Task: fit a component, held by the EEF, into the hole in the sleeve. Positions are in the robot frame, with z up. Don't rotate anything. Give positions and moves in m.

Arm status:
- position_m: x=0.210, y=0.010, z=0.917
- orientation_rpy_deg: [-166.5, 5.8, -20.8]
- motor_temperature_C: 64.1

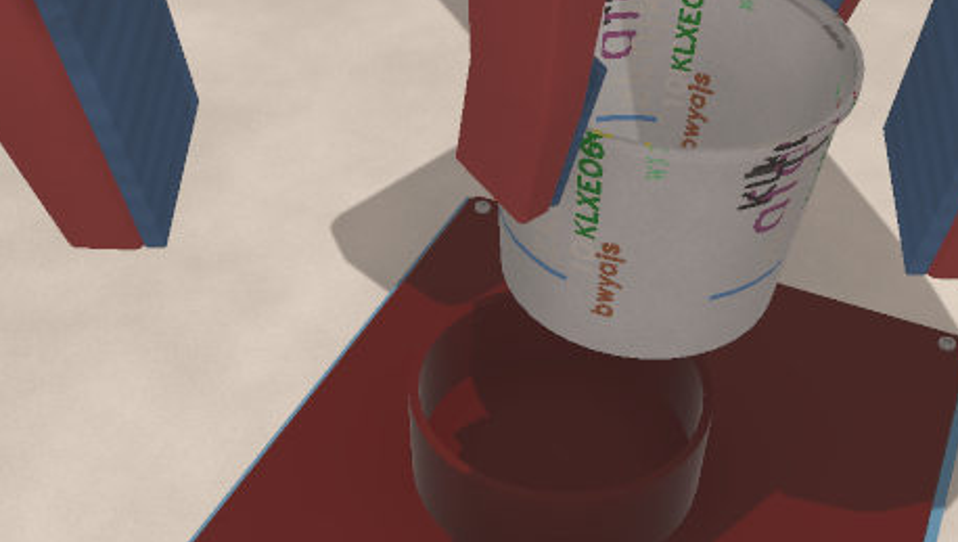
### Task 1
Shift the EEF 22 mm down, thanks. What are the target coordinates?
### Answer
x=0.210, y=0.010, z=0.895
